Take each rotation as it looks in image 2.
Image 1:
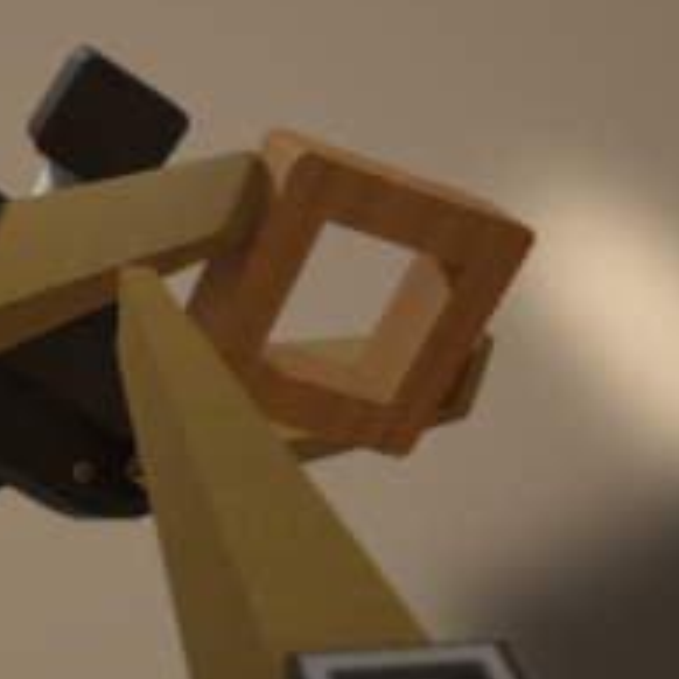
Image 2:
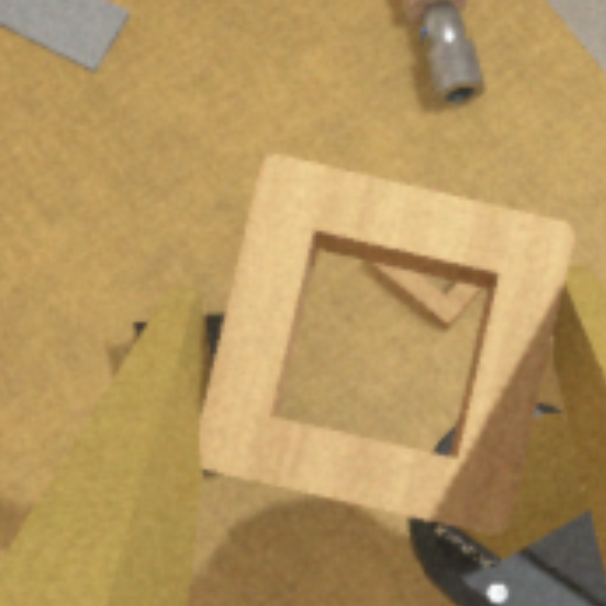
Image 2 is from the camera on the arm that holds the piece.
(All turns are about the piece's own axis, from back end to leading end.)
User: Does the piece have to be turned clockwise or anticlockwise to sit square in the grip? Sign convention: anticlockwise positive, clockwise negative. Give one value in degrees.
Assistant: 16
